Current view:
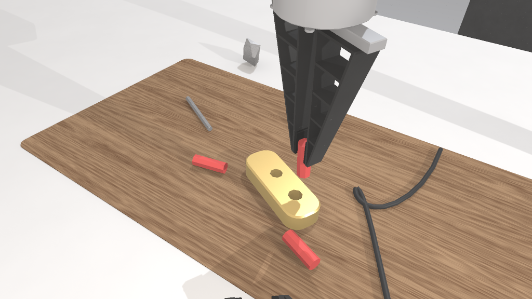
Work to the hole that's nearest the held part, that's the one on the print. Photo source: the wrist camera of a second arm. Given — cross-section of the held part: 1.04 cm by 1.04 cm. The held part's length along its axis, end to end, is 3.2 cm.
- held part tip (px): (303, 173)
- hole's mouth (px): (295, 194)
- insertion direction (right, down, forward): [-0.03, 0.77, 0.63]
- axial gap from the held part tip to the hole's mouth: 23 mm
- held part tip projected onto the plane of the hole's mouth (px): (300, 193)

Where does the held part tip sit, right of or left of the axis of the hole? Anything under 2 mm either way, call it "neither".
right

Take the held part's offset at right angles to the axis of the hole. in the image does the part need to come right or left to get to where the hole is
left

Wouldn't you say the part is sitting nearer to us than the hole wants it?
No

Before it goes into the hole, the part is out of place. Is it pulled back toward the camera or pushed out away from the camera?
Pushed out

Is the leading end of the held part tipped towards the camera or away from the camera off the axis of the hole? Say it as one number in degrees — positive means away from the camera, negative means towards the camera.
2.0
